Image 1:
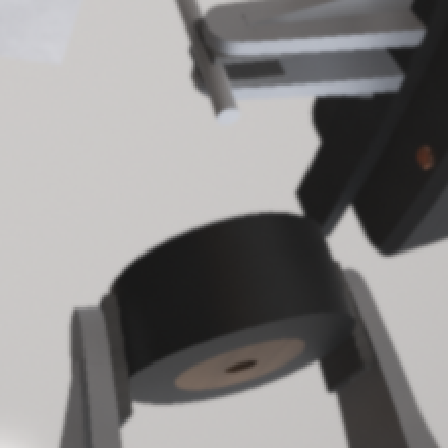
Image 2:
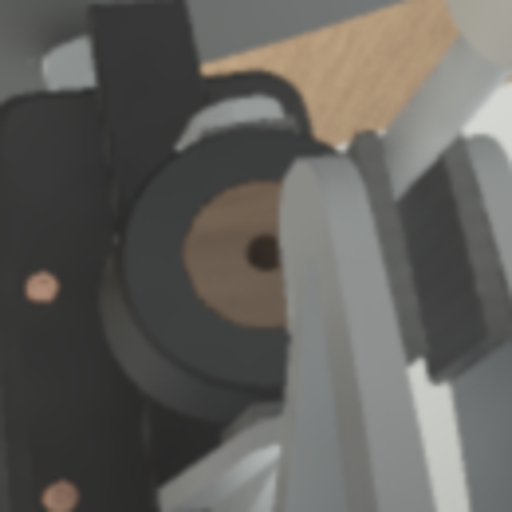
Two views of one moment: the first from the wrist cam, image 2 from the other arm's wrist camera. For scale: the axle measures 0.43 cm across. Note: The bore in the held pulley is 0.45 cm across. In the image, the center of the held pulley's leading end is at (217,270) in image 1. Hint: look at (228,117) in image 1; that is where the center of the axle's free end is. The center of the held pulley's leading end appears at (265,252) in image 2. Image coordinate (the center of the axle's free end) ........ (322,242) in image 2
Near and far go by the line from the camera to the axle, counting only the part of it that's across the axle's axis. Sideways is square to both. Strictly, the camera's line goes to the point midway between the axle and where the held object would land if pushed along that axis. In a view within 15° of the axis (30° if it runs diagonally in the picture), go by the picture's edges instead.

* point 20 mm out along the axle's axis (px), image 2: (263,301)
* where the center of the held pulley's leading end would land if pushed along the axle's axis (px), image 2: (342,160)
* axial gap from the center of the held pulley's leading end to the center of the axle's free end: 27.7 mm

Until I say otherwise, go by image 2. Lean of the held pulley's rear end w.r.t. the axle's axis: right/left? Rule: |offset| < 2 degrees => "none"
none

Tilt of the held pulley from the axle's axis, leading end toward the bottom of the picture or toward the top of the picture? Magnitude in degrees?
3 degrees up

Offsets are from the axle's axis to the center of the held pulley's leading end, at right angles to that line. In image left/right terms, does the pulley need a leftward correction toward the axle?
Yes

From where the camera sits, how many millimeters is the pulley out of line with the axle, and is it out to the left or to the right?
3.3 mm, to the right
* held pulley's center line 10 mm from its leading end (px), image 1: (232,331)
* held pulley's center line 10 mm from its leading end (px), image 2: (246,281)
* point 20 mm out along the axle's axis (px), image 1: (258,211)
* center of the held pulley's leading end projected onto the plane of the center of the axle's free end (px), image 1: (183,132)

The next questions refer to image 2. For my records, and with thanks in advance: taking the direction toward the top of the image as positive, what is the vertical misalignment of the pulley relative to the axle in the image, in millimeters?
+7.5 mm
